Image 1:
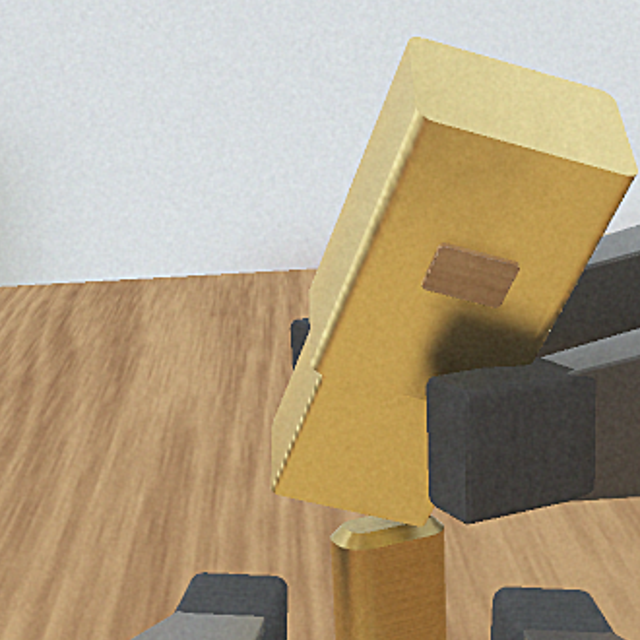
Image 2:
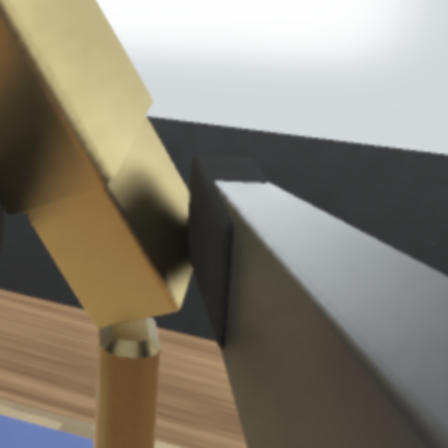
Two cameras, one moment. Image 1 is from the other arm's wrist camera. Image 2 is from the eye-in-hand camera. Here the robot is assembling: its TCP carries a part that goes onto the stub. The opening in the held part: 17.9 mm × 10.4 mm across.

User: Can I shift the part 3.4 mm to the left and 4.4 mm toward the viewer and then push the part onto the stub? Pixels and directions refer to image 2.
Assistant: No. Tilt the part's top 30.0° to the right and 12.1° away from the viewer, pivoting on its bottom. Roll it 22.1° anticlockwise, as seen from its top. Then make that move, and guide it straight on.
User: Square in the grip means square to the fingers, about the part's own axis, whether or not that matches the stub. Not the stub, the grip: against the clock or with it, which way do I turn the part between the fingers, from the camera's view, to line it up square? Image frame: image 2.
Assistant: against
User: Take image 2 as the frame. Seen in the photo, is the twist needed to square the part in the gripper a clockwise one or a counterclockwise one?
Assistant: It's a counterclockwise twist.
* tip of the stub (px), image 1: x=387, y=520
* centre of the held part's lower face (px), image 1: x=347, y=474
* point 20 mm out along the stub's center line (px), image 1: x=382, y=384
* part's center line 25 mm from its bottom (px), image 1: x=409, y=342
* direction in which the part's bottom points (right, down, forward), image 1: [-0.29, 0.70, 0.65]
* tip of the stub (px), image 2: x=129, y=322
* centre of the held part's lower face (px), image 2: x=153, y=274
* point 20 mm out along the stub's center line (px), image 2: x=135, y=200
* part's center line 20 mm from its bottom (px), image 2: x=94, y=174
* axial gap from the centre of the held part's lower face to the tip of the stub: 6.6 mm
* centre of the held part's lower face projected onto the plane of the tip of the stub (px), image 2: x=151, y=313
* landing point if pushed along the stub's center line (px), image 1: x=349, y=517
